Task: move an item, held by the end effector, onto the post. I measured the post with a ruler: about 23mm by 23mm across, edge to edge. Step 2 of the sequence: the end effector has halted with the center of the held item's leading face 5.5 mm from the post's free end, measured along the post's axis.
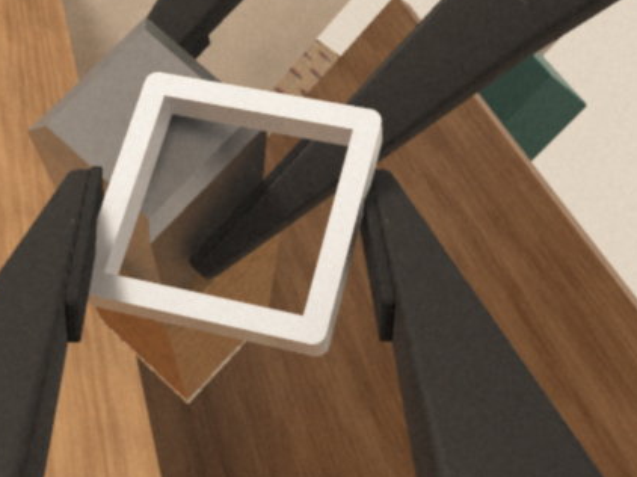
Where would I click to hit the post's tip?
(146, 121)
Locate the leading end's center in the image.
(236, 216)
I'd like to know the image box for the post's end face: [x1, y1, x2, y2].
[45, 29, 247, 218]
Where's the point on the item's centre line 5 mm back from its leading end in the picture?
(230, 200)
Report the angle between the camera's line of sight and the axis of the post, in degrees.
21 deg
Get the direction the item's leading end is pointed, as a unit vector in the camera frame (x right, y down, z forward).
[0.14, 0.41, 0.90]
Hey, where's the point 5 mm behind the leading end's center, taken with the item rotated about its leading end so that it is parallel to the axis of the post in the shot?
(236, 205)
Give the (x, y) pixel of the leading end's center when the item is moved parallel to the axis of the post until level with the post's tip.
(236, 227)
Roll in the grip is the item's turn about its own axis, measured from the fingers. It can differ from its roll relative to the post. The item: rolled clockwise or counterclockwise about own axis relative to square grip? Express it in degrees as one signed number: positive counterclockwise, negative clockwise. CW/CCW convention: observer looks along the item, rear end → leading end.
-16
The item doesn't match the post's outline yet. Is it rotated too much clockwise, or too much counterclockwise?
It's rotated too much counterclockwise.
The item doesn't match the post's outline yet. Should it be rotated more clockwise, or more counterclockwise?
It should be rotated more clockwise.
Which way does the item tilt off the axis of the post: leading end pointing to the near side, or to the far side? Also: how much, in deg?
Near side, 9 deg
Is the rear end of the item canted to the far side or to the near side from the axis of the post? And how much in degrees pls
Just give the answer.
Far side, 9 deg
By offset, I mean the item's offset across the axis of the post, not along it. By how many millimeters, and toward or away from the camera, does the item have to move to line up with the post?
15.9 mm away from the camera.
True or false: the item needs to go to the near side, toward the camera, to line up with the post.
False
